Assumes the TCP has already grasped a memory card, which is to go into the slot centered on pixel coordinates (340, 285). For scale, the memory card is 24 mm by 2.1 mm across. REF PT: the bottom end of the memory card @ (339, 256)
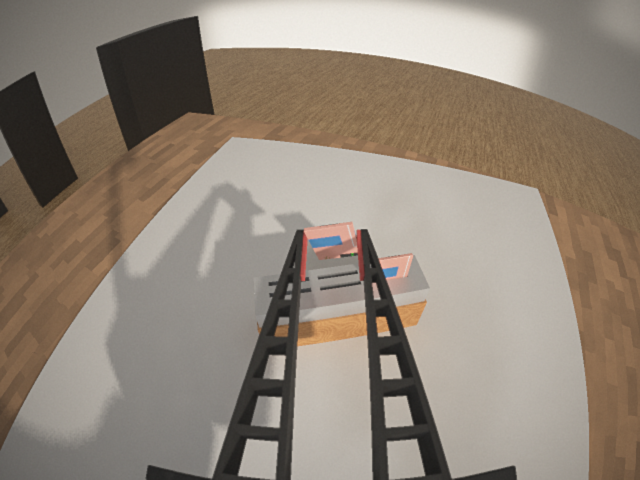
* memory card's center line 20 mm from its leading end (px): (332, 238)
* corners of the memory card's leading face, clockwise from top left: (319, 257), (360, 252), (360, 255), (319, 260)
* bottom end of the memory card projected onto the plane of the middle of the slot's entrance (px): (338, 275)
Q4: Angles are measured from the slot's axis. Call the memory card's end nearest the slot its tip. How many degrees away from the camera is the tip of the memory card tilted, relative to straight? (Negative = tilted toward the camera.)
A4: 15°
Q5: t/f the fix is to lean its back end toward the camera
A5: false
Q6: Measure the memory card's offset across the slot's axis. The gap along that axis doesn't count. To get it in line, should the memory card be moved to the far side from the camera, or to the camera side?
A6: To the camera side, 7.7 mm.
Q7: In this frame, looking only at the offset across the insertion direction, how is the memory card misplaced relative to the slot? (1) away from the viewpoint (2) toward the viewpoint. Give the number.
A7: 1
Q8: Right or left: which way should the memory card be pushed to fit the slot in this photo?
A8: It should be pushed to the right.
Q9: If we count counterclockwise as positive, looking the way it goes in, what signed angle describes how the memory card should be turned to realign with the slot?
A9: 11°
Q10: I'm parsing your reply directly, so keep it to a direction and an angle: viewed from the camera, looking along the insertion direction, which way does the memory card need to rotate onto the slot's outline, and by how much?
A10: counterclockwise 11°
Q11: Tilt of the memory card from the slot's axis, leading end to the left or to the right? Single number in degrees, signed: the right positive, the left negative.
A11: 11
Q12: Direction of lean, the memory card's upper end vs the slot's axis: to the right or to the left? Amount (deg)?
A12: 11° left
